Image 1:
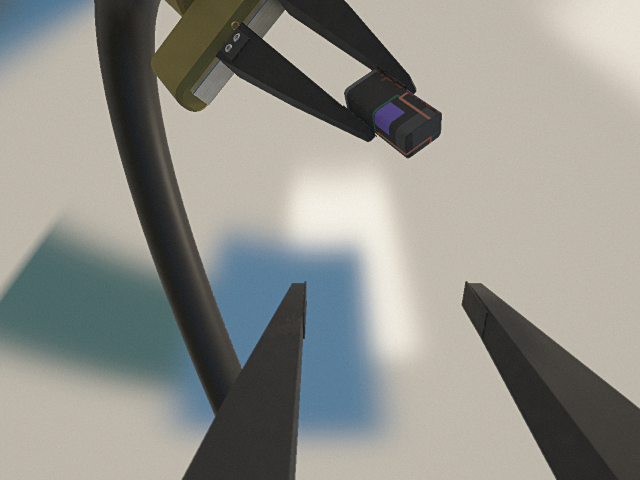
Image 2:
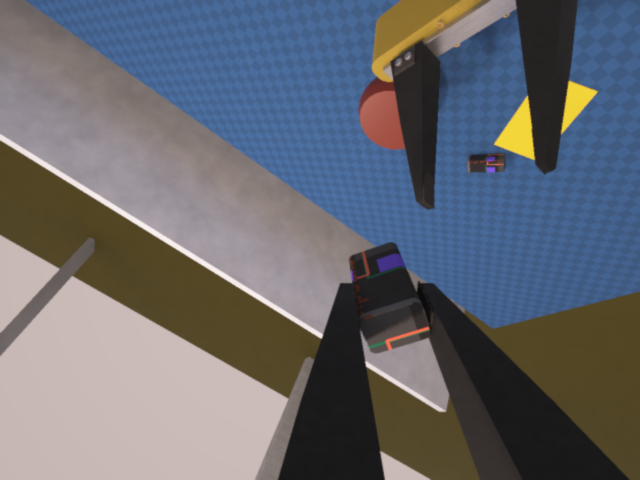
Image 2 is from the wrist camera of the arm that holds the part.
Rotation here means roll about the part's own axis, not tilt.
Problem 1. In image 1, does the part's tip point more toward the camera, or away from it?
Toward
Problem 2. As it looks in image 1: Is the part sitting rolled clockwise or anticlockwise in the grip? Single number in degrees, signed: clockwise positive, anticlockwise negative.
21
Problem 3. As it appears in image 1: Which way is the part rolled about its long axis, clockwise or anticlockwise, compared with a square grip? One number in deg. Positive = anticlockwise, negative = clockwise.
-21
